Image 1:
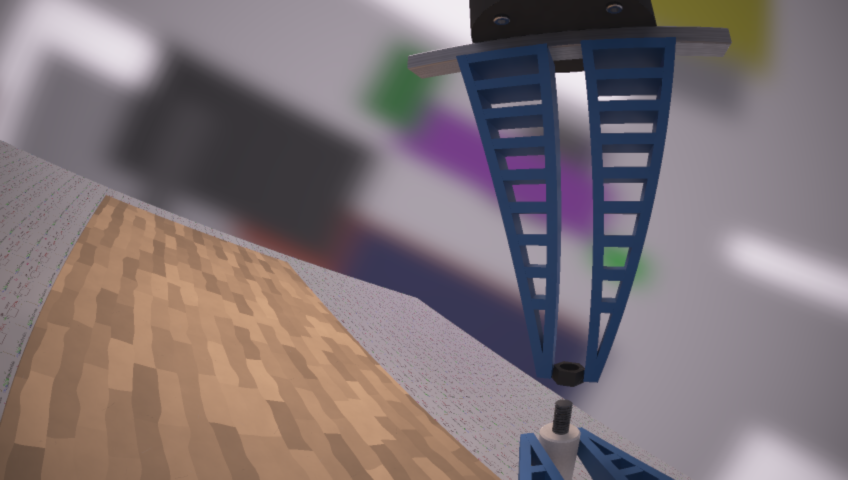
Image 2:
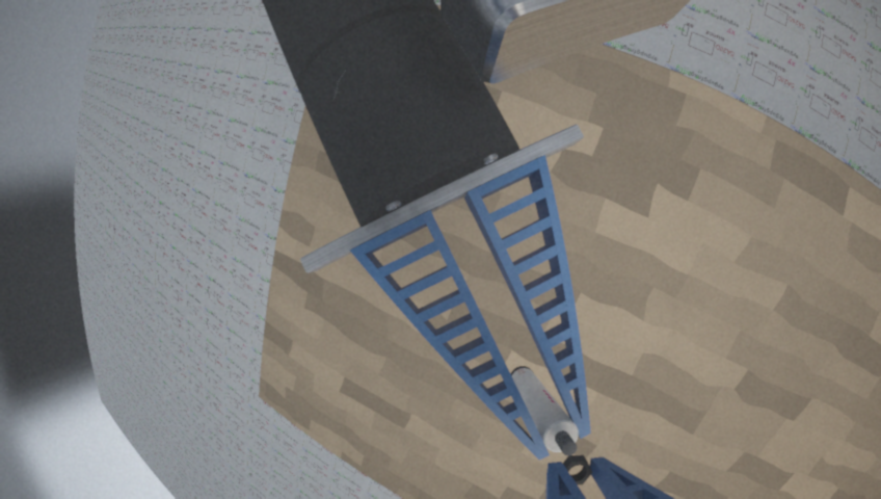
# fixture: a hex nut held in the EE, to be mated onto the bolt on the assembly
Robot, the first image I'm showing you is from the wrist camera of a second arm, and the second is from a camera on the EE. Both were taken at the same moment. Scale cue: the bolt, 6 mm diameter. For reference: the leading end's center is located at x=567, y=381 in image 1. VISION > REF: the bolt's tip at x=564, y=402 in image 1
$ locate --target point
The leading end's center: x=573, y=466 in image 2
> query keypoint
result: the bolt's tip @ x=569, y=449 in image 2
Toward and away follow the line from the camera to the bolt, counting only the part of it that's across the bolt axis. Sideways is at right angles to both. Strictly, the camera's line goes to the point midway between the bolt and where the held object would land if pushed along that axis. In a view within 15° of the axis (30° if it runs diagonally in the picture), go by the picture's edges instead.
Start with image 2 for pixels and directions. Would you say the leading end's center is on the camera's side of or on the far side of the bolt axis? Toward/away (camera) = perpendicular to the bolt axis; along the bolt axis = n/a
far side
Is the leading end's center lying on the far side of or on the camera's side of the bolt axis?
far side
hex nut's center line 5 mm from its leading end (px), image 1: x=569, y=367
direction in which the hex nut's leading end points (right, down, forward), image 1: [-0.04, 1.00, 0.05]
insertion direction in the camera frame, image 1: [0.00, 1.00, 0.03]
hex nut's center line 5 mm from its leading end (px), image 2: x=577, y=473
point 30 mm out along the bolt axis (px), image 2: x=598, y=491
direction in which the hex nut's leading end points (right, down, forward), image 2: [0.05, 0.02, 1.00]
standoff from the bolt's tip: 6 mm
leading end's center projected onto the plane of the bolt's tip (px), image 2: x=568, y=458
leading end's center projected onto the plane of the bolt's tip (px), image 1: x=565, y=397
